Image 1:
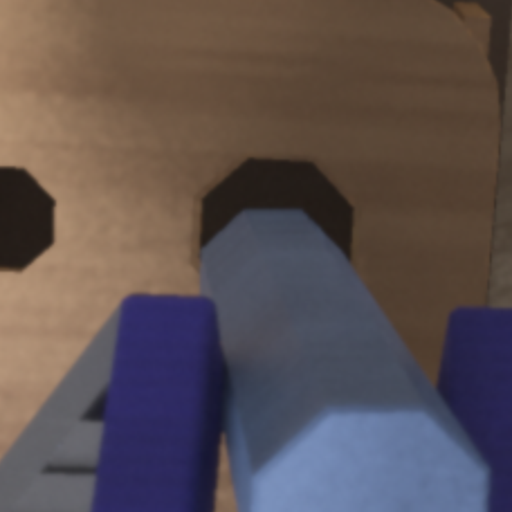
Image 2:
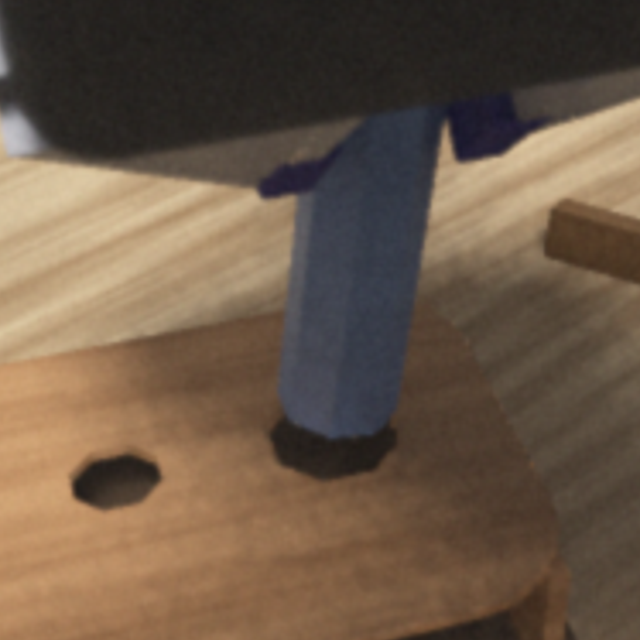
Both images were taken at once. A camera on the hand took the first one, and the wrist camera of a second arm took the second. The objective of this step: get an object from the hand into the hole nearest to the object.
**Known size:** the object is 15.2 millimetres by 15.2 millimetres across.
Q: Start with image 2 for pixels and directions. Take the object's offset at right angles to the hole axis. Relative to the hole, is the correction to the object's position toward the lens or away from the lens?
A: Away from the lens

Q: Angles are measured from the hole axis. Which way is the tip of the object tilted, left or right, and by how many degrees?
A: Left, 9 degrees

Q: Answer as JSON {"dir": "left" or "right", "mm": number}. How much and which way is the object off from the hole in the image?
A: {"dir": "right", "mm": 0.7}

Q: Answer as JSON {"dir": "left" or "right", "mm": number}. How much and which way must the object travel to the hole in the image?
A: {"dir": "left", "mm": 0.7}

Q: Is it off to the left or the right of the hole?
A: right

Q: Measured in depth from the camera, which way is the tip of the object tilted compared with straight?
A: Toward the camera

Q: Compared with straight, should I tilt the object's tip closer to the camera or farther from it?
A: Farther from the camera.
